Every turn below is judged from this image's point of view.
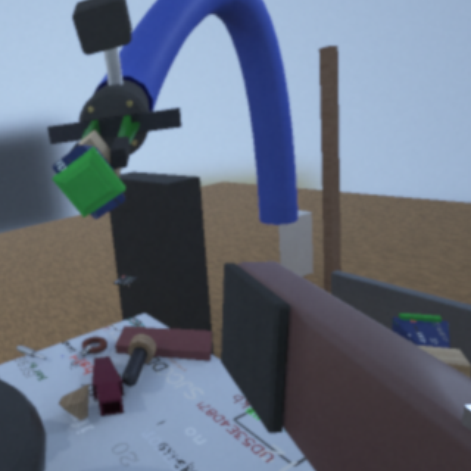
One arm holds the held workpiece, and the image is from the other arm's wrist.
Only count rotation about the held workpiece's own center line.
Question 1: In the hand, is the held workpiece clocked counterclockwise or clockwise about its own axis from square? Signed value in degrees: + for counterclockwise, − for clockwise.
30
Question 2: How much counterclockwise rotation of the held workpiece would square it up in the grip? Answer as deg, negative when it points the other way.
-30
